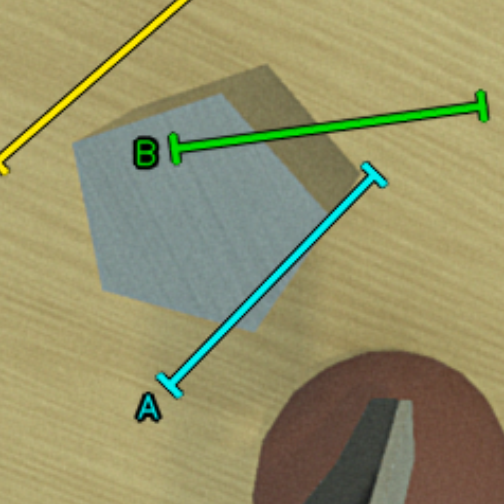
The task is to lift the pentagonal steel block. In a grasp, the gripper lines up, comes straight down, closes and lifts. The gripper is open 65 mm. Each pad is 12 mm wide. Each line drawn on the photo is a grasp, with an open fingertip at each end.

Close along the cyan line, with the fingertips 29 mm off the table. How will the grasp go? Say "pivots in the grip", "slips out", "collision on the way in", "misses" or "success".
misses
